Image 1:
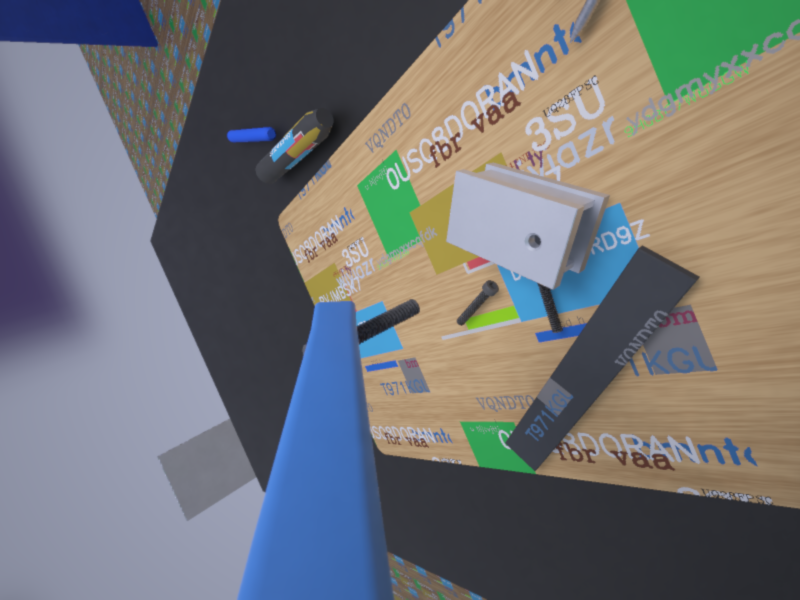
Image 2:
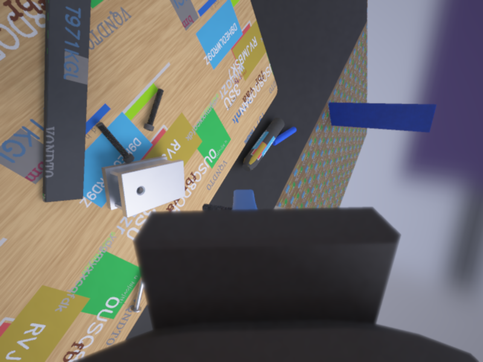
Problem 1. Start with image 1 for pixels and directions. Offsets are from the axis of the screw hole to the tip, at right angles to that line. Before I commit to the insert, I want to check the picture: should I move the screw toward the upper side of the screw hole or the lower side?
Move it toward the upper side in the picture.

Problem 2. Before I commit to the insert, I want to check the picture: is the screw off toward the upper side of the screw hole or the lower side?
It's off toward the lower side in the picture.

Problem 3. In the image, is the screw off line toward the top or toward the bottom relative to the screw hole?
Toward the bottom

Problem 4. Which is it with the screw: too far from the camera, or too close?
Too far from the camera, 3.8 mm.

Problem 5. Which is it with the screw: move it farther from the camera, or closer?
Move it closer to the camera, 3.8 mm.

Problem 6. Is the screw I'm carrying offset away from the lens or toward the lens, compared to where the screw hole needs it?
It's offset away from the lens.

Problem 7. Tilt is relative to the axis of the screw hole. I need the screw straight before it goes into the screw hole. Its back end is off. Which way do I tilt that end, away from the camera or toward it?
Toward the camera.
